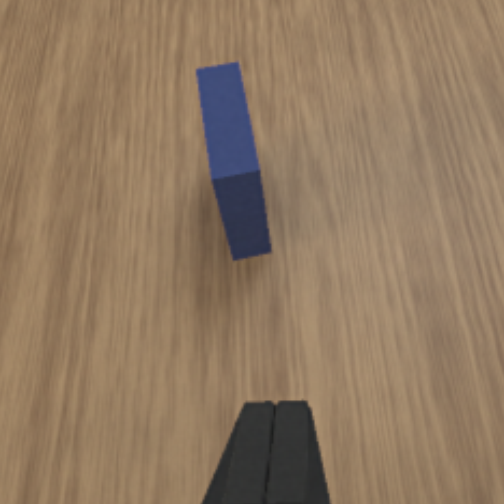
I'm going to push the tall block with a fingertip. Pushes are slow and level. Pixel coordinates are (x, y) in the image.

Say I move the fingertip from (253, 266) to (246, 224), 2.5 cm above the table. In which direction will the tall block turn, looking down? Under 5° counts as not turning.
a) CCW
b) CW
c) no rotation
c
